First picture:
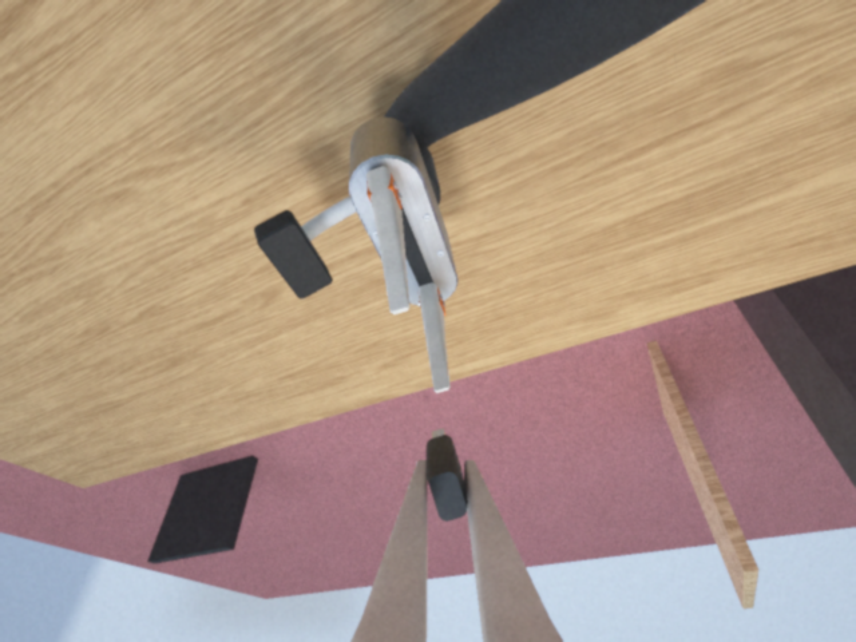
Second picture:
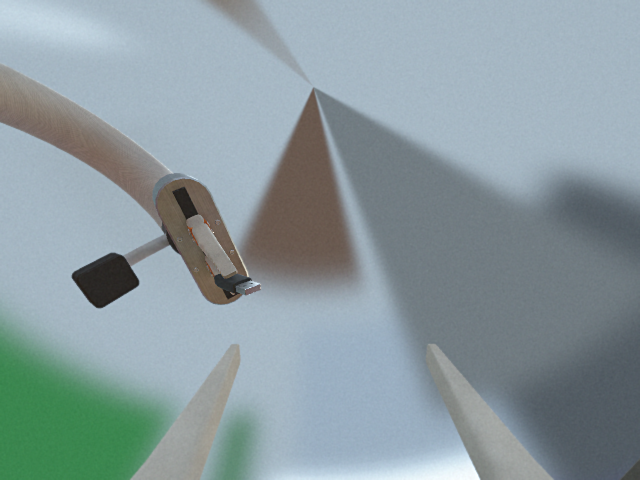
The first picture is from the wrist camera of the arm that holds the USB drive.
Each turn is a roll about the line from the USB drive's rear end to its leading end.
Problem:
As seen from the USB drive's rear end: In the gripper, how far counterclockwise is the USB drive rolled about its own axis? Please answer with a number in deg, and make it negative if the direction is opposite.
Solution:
17
